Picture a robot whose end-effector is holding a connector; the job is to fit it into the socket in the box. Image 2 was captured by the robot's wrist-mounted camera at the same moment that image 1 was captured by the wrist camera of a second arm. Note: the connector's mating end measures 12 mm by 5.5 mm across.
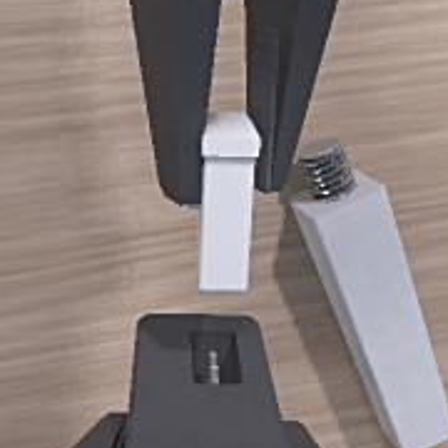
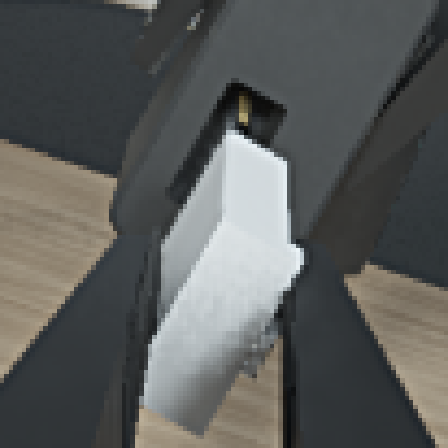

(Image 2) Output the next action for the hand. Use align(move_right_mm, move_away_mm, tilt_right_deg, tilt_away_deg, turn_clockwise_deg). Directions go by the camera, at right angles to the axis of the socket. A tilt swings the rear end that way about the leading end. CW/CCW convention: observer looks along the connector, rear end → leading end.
align(0.0, 0.0, 0, 0, 0)
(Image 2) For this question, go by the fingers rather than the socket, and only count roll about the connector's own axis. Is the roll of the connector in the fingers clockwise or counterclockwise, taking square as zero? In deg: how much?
clockwise, 28°
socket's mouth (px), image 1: [215, 355]
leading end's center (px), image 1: [219, 269]
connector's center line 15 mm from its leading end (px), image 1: [225, 148]
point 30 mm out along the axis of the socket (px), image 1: [227, 117]
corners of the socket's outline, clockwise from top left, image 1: [190, 330], [234, 331], [243, 384], [193, 384]
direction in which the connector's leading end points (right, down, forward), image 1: [-0.04, 0.98, 0.20]
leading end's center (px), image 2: [222, 209]
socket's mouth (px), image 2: [226, 153]
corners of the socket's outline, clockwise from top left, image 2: [232, 77], [289, 109], [221, 229], [163, 196]
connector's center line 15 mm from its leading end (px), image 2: [213, 306]
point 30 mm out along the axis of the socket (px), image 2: [211, 335]
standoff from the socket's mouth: 11.3 mm
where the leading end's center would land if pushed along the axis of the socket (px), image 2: [226, 153]
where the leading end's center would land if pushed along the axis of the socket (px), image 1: [215, 355]
